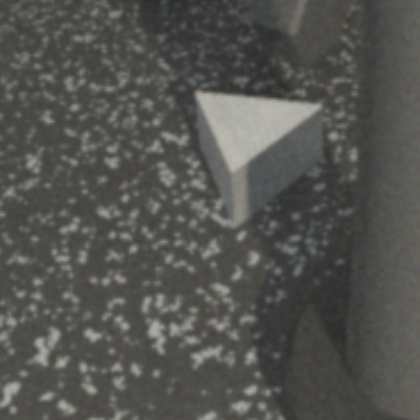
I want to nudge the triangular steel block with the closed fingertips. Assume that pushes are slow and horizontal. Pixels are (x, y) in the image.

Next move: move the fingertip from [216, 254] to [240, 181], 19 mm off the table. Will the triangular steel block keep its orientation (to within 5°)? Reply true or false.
true
